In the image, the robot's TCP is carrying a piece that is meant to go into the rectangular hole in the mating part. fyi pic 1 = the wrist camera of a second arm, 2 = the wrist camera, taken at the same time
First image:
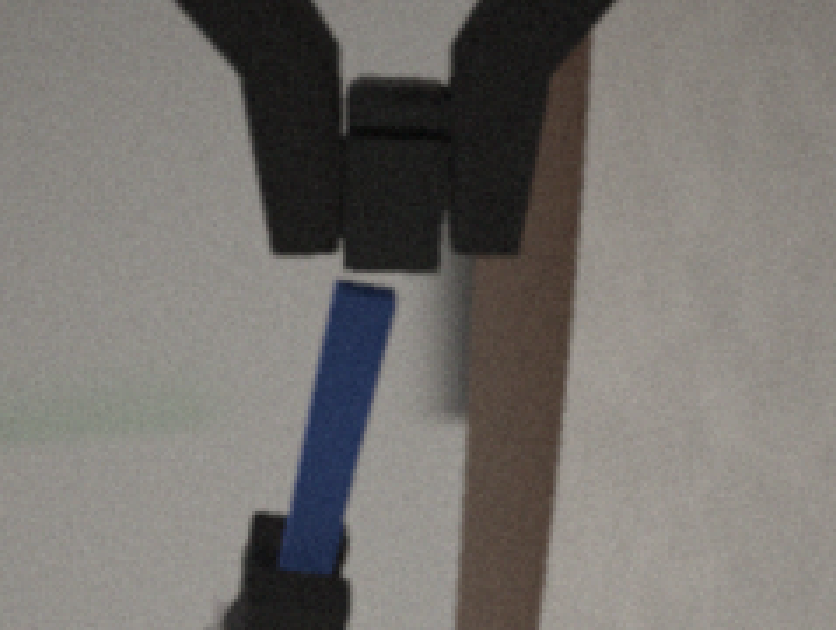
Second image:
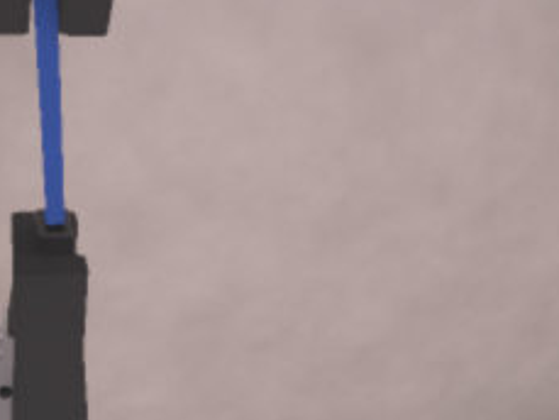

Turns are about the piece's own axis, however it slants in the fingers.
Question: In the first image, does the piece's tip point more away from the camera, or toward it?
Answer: toward

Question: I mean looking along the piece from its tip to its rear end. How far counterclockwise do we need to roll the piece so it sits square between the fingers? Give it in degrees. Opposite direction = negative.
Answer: 0.0
